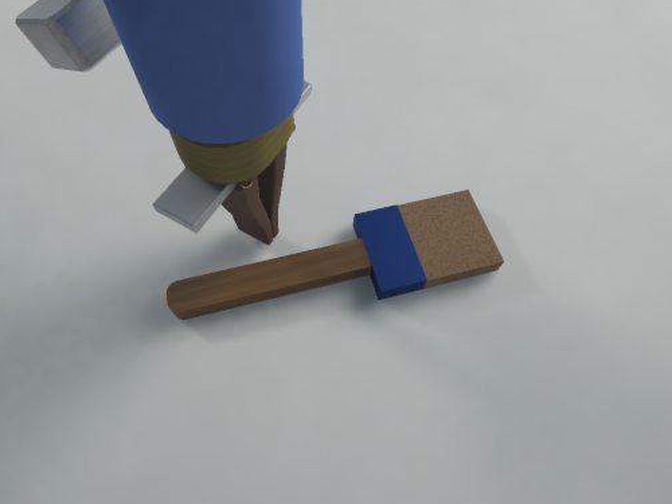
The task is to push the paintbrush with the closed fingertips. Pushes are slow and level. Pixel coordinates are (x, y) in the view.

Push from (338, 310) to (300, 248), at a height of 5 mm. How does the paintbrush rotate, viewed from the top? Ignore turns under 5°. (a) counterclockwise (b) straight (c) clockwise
c
